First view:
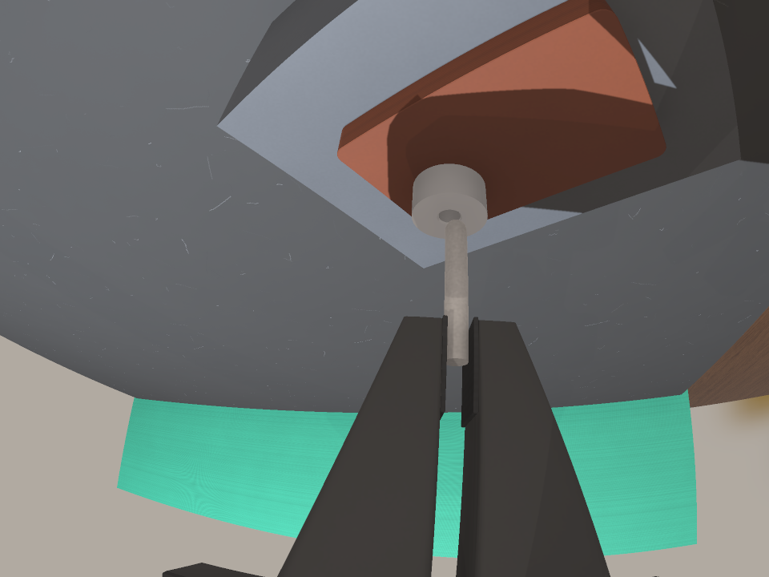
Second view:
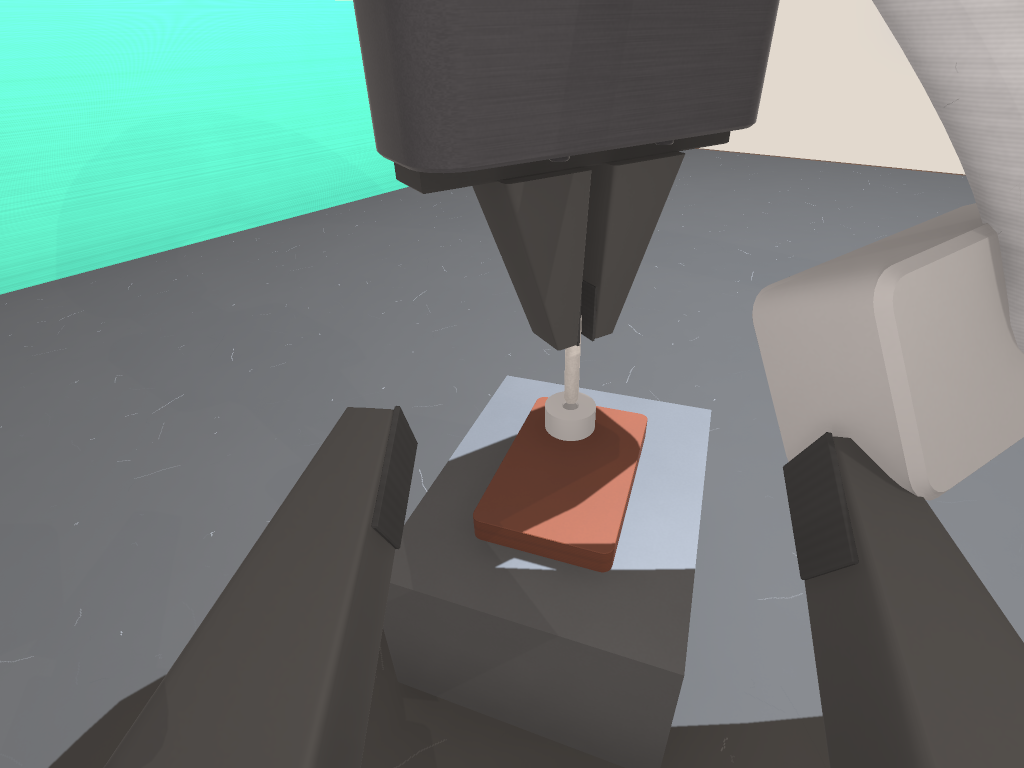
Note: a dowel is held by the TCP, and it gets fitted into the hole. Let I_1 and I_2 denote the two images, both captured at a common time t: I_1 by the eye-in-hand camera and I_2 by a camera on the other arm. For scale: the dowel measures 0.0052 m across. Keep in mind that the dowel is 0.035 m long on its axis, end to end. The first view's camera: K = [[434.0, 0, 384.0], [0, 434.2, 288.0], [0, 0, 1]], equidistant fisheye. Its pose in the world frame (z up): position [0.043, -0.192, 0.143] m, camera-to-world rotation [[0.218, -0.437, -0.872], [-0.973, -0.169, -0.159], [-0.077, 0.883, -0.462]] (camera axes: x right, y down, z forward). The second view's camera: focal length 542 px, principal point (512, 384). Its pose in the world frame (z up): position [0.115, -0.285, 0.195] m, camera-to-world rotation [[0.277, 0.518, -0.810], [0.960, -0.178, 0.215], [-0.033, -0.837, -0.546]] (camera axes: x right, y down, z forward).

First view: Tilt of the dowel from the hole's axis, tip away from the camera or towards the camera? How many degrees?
0 degrees
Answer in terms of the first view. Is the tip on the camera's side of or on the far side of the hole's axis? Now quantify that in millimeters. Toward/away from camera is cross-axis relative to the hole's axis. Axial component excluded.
2.0 mm to the camera's side
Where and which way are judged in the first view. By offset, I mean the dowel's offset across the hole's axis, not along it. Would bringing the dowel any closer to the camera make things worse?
Yes
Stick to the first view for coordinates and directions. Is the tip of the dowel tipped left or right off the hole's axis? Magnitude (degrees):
0 degrees
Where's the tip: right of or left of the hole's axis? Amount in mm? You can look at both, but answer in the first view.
1.5 mm right
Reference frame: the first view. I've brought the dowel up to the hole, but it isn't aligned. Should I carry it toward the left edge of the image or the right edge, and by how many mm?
The left edge, 1.5 mm
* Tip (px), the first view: (455, 221)
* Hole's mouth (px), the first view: (449, 217)
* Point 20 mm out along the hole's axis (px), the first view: (449, 288)
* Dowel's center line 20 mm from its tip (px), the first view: (456, 296)
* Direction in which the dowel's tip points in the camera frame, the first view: [0.08, -0.88, 0.46]
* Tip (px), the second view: (571, 402)
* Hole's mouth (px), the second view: (570, 405)
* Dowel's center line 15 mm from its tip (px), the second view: (572, 367)
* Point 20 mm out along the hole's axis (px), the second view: (571, 358)
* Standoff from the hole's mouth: 2.8 mm
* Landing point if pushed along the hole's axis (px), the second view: (570, 409)
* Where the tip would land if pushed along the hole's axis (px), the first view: (455, 212)
